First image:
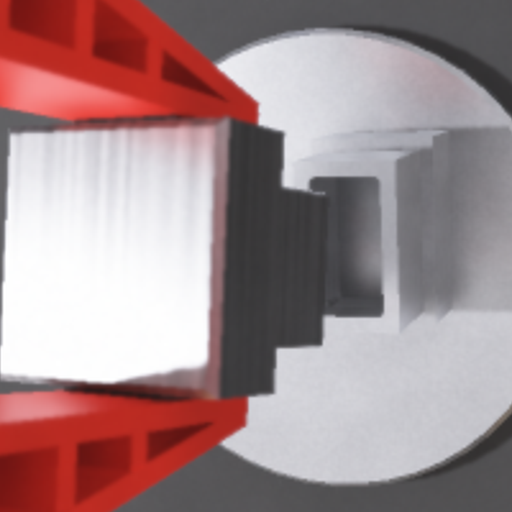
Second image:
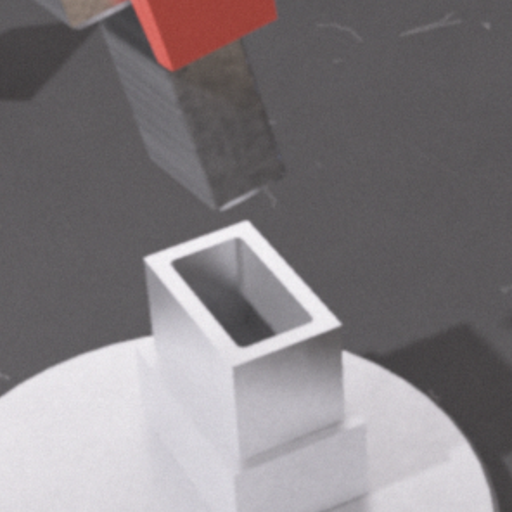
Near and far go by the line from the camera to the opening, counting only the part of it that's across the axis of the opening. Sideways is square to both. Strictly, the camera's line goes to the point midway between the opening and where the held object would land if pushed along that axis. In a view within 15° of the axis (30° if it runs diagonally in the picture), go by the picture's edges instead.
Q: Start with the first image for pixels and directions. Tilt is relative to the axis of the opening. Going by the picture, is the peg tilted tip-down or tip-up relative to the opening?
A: tip-down
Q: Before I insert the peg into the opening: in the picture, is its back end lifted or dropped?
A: Lifted
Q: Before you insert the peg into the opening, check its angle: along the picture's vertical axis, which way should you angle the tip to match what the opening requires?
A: Up
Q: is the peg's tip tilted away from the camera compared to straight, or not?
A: no
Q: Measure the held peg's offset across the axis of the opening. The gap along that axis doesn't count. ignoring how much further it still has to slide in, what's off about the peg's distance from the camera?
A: it's too far
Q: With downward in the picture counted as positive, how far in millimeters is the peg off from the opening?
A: -0.8 mm
